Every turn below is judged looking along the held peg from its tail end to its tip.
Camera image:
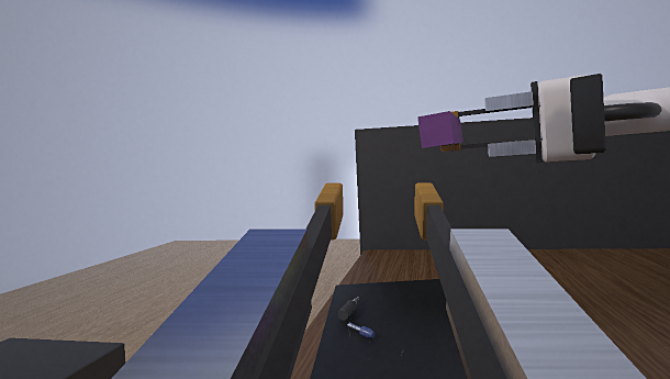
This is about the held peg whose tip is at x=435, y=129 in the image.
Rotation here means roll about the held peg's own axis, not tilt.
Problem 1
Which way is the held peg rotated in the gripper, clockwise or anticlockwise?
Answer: clockwise
